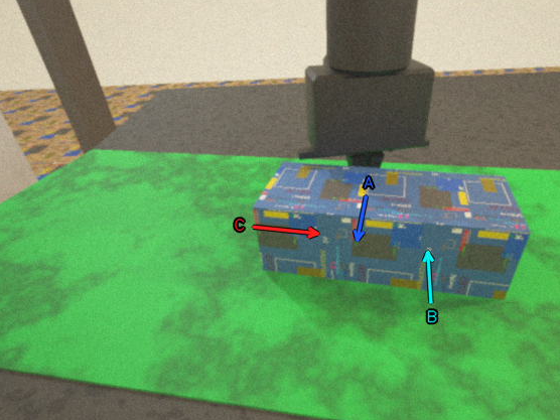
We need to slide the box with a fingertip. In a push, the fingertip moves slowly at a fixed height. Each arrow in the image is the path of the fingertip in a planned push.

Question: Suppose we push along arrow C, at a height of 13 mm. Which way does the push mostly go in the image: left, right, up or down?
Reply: right

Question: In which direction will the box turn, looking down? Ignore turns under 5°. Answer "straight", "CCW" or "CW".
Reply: straight
